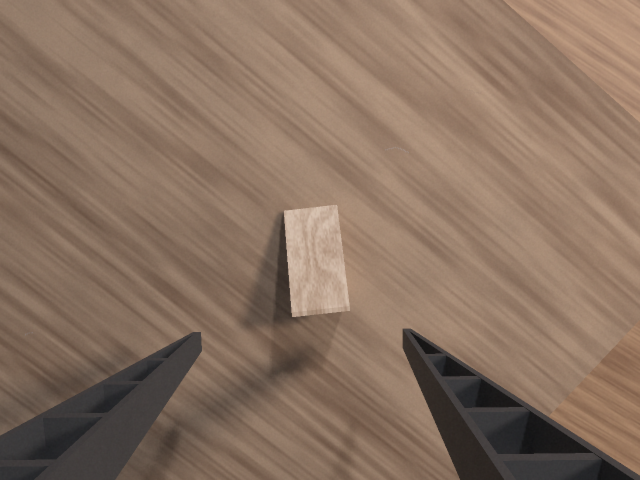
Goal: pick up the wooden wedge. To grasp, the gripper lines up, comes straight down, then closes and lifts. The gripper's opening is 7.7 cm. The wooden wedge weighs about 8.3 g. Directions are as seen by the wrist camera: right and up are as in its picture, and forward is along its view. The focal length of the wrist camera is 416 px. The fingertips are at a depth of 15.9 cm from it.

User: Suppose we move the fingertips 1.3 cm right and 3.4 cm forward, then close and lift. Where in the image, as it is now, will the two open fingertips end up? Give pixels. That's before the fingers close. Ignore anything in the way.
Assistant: (250, 324) and (416, 322)

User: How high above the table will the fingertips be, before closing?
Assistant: 0.2 cm

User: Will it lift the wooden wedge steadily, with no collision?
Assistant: No.

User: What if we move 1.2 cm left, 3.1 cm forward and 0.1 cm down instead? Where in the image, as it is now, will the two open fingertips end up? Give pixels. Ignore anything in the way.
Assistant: (195, 326) and (363, 323)

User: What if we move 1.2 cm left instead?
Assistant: (169, 341) and (370, 338)

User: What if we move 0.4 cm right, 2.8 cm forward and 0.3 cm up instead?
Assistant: (227, 319) and (398, 316)

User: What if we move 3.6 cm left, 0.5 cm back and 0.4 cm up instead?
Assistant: (102, 334) and (308, 331)

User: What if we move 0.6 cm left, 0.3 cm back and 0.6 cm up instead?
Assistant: (182, 327) and (387, 324)

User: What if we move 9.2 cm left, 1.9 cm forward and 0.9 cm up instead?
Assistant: (0, 310) and (178, 307)

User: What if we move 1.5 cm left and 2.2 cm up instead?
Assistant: (162, 284) and (363, 280)
